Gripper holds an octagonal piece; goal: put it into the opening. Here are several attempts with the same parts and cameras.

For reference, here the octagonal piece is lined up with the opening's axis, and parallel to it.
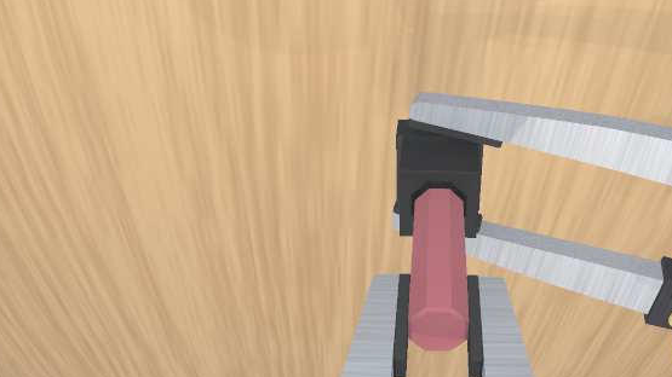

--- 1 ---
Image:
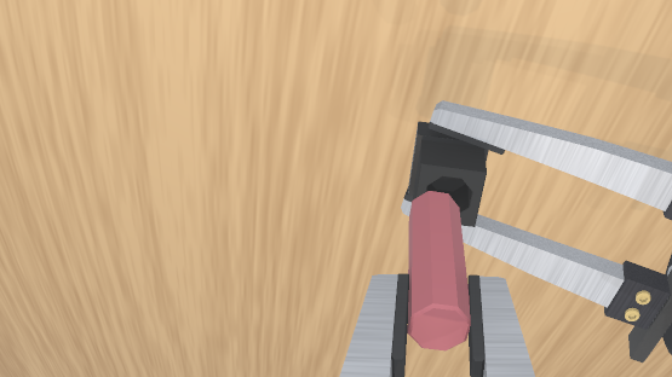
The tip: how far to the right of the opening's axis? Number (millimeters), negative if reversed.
-4

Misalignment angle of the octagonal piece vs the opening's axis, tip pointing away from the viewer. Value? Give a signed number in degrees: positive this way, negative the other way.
2.1

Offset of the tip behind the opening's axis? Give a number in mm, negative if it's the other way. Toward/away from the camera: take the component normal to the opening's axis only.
-14
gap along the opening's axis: 29 mm

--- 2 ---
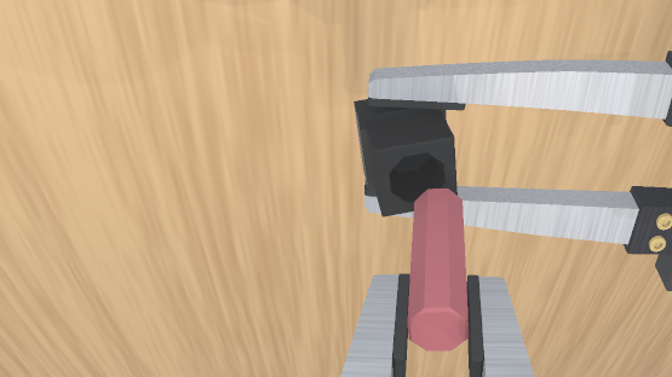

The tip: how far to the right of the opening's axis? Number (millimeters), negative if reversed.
2

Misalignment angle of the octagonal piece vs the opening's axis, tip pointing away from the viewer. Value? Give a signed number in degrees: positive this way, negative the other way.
5.7

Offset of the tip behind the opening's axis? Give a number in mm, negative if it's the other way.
7
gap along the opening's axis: 4 mm

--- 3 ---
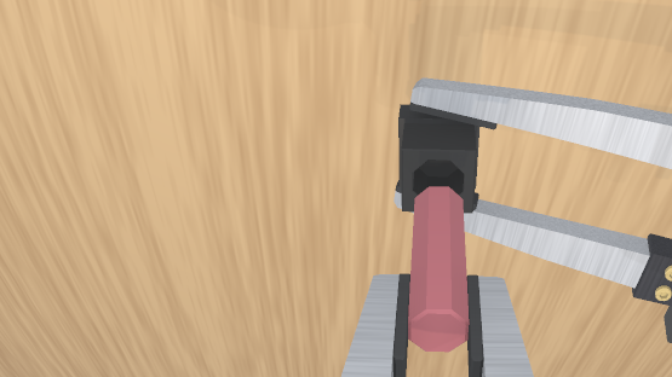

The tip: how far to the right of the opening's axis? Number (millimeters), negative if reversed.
0

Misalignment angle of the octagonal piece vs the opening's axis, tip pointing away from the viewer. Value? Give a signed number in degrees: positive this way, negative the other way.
-1.2

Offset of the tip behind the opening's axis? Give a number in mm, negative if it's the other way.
-2
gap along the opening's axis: 14 mm

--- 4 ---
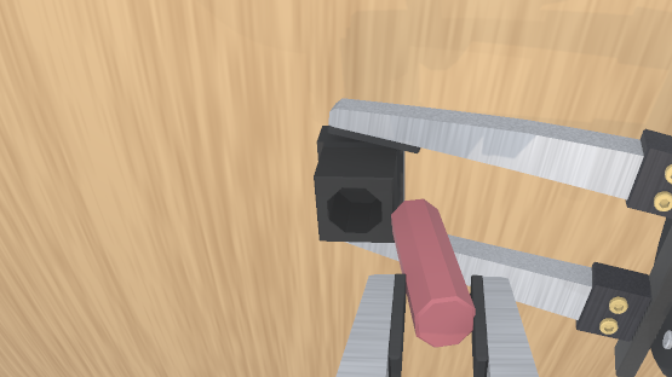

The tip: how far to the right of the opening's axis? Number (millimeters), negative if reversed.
14

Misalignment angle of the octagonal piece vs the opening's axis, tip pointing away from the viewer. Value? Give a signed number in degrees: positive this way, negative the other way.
8.0
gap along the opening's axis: 1 mm

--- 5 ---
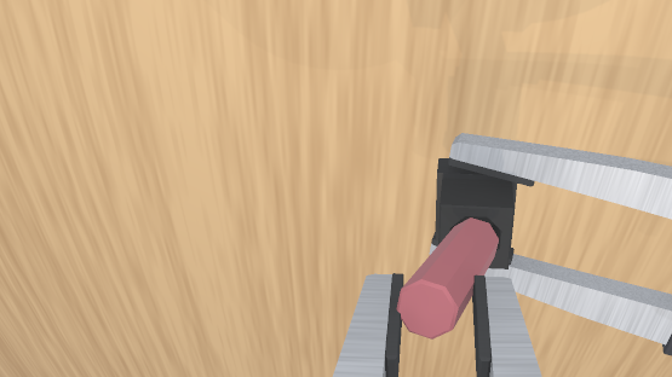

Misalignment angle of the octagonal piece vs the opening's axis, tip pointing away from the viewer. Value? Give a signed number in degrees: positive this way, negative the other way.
14.6

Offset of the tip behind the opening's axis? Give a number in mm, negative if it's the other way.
-6
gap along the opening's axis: 10 mm

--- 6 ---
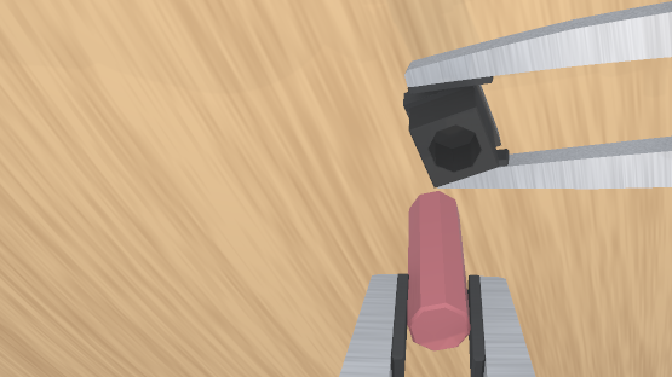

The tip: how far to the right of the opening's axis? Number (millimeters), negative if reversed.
-6

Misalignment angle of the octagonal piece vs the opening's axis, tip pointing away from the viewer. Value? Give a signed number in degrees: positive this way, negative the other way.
1.1

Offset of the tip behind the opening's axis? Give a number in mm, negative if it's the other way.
4
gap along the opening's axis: 23 mm

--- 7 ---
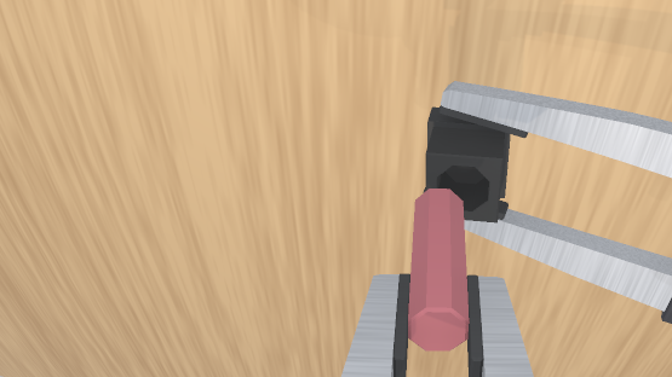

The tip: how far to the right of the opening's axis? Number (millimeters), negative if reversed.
-5
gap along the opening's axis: 10 mm
